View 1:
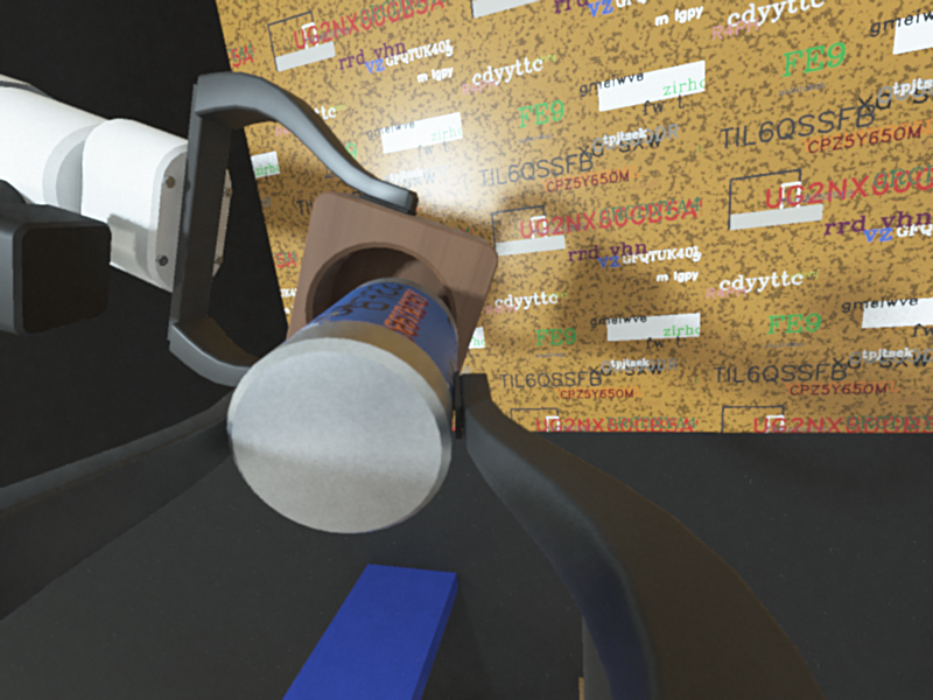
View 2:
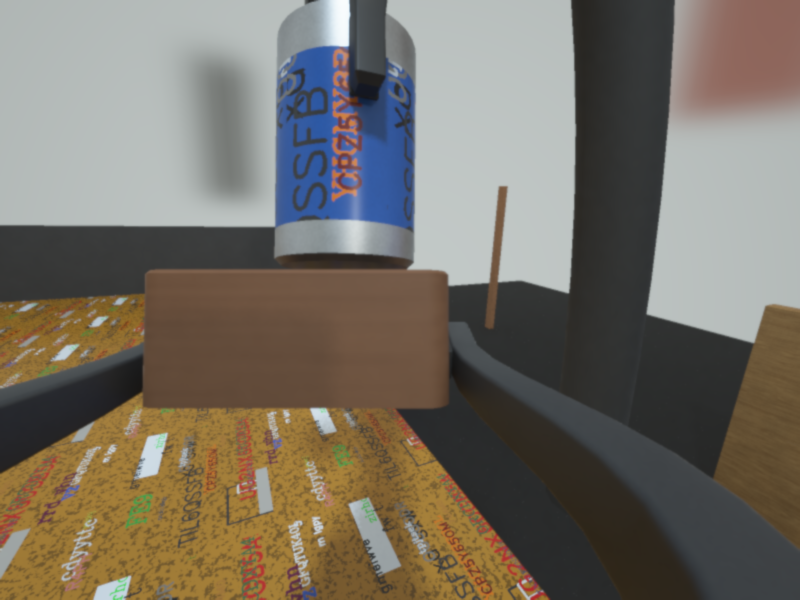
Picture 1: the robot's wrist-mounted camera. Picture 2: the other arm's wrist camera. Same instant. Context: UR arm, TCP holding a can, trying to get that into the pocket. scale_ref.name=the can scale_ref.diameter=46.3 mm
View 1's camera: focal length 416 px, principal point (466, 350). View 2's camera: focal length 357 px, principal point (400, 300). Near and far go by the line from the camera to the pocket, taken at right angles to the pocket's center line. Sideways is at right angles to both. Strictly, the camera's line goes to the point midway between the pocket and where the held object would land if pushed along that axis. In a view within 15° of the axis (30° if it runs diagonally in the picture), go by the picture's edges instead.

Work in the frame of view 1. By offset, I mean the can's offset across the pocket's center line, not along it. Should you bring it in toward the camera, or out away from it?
In toward the camera
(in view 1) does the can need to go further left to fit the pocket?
yes
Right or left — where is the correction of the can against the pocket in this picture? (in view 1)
Left
